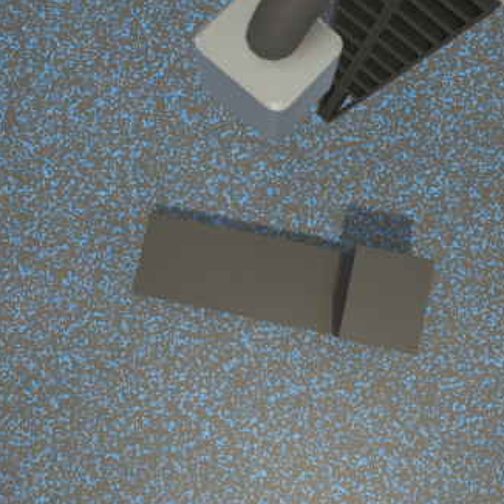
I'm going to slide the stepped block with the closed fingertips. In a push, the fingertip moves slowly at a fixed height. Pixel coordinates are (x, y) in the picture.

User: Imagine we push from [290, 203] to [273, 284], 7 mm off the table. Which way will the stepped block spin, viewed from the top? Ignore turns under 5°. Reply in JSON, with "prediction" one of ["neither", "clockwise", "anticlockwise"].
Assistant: {"prediction": "anticlockwise"}
